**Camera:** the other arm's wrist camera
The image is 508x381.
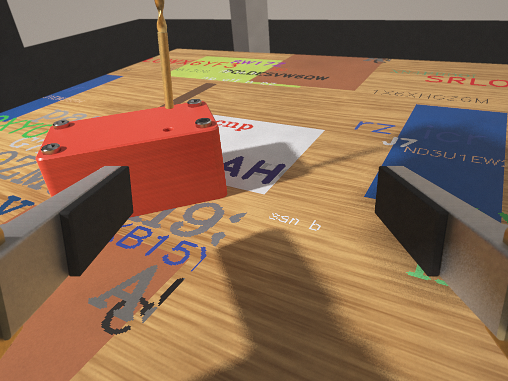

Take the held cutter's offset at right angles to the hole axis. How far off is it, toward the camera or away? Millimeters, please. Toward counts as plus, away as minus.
+3.8 mm
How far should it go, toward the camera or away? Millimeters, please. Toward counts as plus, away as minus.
-3.8 mm
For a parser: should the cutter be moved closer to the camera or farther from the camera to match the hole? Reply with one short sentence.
It should be moved farther from the camera.
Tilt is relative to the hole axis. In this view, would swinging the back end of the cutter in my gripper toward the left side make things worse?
No
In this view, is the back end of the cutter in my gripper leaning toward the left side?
No
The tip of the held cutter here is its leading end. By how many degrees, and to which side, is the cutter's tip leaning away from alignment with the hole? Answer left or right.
6 degrees, left
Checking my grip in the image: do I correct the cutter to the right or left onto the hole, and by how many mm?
Left, 2.0 mm
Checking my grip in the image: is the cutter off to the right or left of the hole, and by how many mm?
Right, 2.0 mm
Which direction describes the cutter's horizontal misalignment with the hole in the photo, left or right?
Right
